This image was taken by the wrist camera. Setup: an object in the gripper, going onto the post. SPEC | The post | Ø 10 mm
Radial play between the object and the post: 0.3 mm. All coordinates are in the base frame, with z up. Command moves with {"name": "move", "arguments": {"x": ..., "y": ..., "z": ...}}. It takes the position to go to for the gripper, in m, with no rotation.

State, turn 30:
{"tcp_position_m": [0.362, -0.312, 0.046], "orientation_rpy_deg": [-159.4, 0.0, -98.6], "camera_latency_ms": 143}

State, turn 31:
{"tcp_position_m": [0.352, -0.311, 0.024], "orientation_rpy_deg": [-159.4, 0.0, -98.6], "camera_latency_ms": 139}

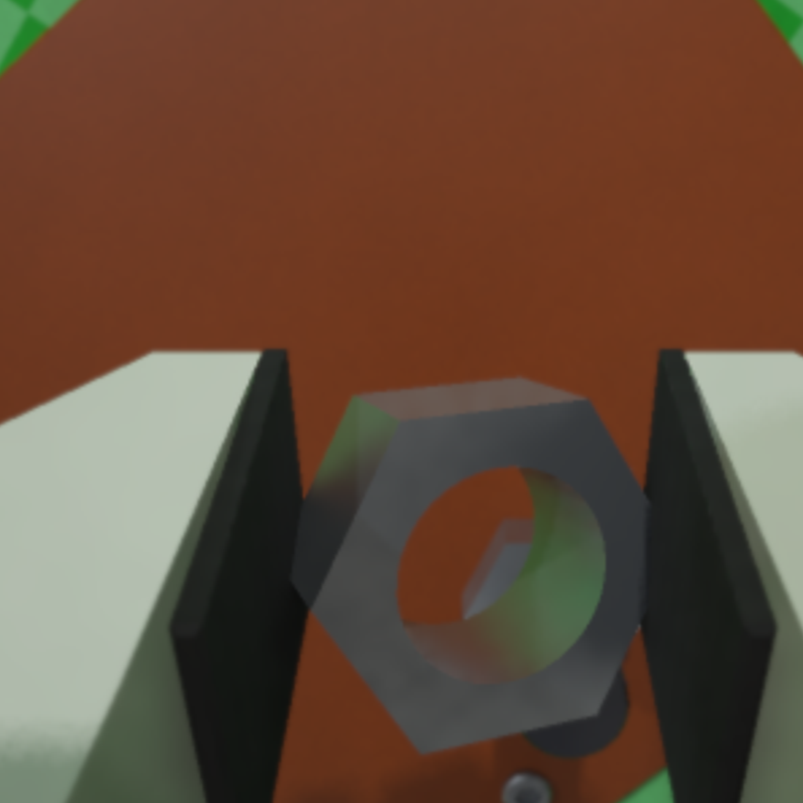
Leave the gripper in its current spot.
{"name": "move", "arguments": {"x": 0.352, "y": -0.311, "z": 0.024}}
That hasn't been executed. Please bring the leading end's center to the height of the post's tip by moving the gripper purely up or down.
{"name": "move", "arguments": {"x": 0.352, "y": -0.311, "z": -0.002}}
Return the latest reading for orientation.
[-159.4, 0.0, -98.6]
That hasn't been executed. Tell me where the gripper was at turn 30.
[0.362, -0.312, 0.046]
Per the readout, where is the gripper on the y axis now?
-0.311 m
